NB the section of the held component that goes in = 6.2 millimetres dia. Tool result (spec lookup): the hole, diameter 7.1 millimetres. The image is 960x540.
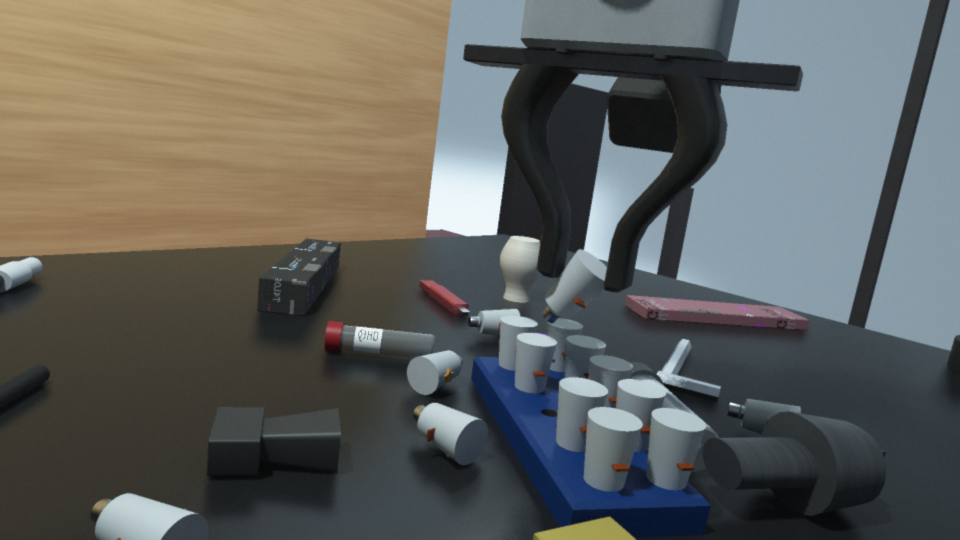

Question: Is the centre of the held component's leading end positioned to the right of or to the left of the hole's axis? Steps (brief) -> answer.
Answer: Lower end at (547, 317), hole at (549, 412)
Gap along the axis ≈ 38.6 mm
Pushed straight in, it lands at (533, 409)
Its miss has a component of 16.6 px left
Scale that way ≈ 2.52 px/mm
Offset = 16.6 / 2.52 = 6.6 mm
So: left

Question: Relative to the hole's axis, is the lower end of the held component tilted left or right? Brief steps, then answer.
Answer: Lower end at (547, 317)
20 mm back along its center line: (580, 281)
If it were straight, that would be at (555, 267)
The difference has a component of 27.1 px right
At about 2.66 px/mm, that's 27.1 / 2.66 = 10.2 mm
Its upper end leans asin(10.2 / 20) = 31° that way, so its lower end points left
So: left

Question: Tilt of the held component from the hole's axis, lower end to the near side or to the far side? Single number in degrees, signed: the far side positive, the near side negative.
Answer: 12

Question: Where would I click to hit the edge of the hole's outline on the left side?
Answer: (540, 411)

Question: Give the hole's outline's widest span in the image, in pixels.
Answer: 18

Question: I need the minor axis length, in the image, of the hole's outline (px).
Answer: 7

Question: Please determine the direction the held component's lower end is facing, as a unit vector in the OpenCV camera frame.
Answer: [-0.58, 0.70, 0.41]

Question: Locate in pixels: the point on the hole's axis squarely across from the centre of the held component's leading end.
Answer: (564, 320)
